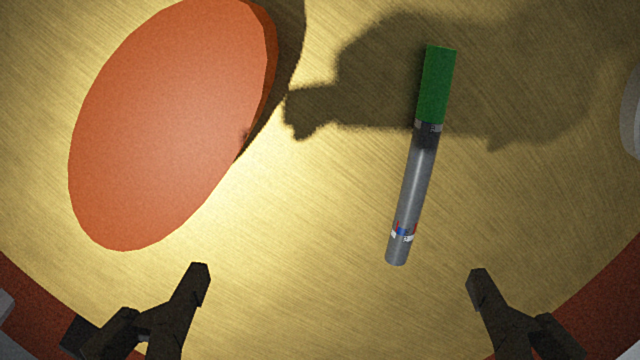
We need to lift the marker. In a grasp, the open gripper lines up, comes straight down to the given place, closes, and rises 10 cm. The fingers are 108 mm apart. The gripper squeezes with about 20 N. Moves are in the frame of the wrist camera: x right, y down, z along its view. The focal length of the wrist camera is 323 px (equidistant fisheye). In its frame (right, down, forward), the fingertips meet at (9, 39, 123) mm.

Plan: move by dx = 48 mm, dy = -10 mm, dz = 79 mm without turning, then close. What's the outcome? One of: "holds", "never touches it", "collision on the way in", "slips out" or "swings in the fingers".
holds
